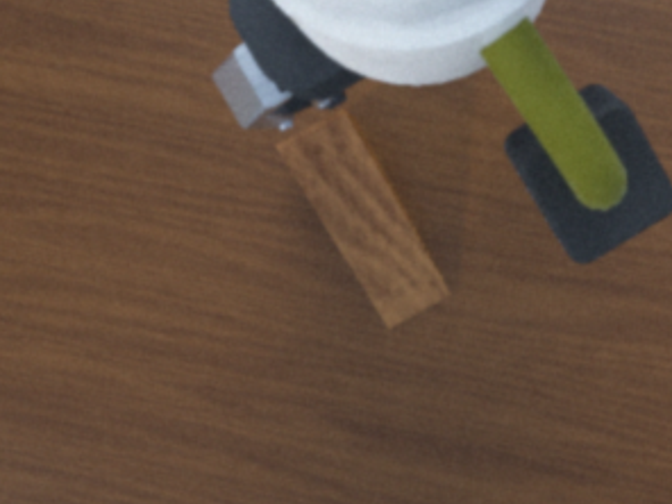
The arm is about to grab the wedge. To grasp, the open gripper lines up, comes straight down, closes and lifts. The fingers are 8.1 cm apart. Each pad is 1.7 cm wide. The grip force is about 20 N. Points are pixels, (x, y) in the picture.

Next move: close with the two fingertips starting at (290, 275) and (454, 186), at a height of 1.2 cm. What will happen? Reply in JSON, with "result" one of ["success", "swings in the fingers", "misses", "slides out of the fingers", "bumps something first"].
{"result": "success"}
